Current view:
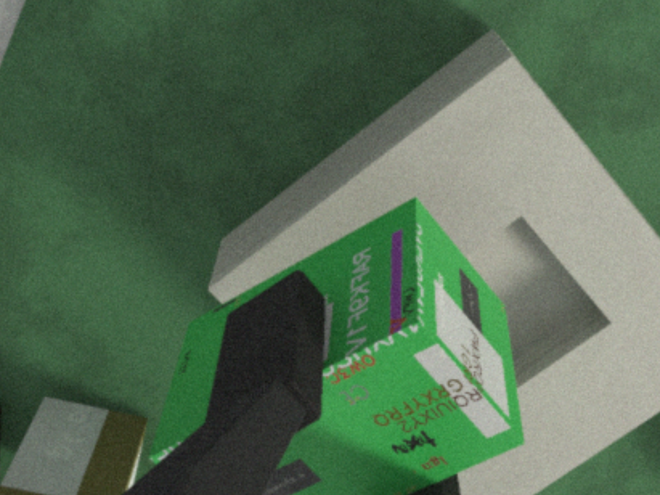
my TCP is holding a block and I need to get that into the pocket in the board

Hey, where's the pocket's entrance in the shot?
(462, 344)
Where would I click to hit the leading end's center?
(344, 314)
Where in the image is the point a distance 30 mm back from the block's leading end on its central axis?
(333, 443)
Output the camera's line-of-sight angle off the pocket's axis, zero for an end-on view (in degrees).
33 deg
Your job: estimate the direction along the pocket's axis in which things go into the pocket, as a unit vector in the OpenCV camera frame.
[-0.01, -0.28, 0.96]
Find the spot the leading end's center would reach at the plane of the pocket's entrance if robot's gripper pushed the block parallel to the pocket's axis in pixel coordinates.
(343, 265)
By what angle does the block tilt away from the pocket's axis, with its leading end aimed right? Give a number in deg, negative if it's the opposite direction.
5
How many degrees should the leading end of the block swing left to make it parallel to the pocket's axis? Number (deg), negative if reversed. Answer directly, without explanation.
5
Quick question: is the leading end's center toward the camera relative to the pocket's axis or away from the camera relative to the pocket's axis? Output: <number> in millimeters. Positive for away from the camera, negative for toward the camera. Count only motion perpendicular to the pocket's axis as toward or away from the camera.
-22.1
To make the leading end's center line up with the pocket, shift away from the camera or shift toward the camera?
Away
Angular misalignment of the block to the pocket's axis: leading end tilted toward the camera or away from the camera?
Toward
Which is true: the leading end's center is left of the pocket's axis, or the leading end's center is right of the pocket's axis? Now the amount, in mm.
Left, 22.7 mm
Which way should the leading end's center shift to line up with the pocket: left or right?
Right
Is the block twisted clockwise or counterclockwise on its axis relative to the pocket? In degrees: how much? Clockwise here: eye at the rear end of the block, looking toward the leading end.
Clockwise, 4 deg
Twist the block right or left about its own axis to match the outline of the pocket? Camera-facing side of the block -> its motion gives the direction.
Left
